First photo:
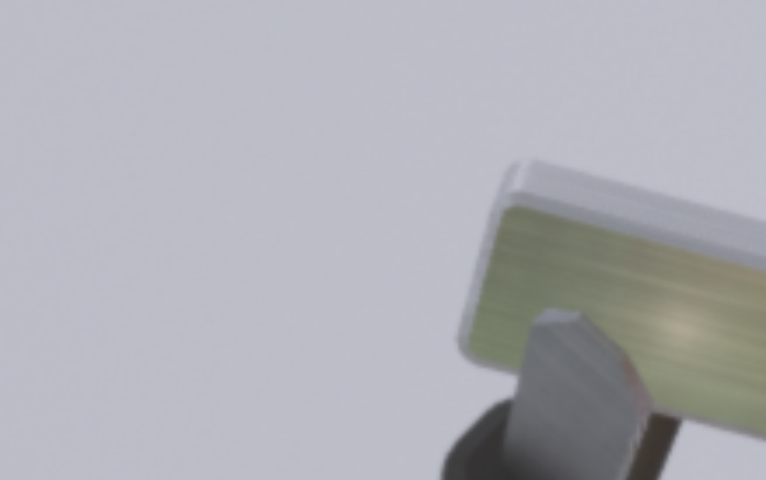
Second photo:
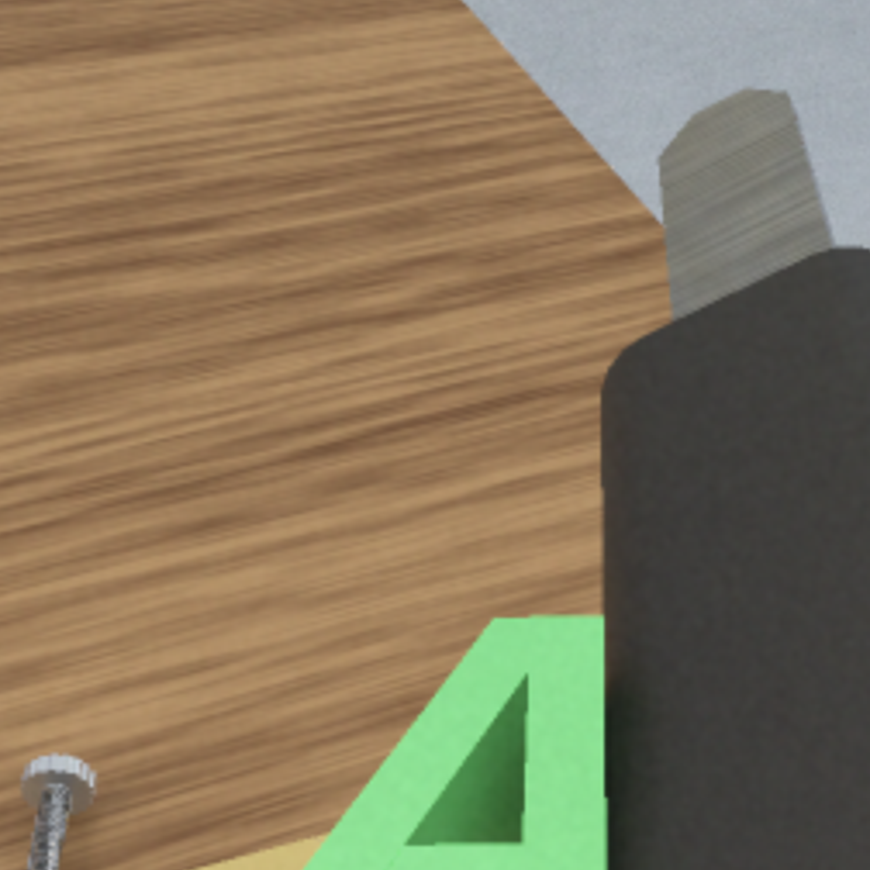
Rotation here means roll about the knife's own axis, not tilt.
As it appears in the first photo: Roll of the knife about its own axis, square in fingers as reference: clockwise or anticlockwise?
clockwise

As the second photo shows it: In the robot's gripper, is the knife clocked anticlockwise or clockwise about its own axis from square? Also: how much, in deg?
27° anticlockwise

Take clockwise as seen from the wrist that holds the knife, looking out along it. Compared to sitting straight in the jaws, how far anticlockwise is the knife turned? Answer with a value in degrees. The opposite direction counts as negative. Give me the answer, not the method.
27
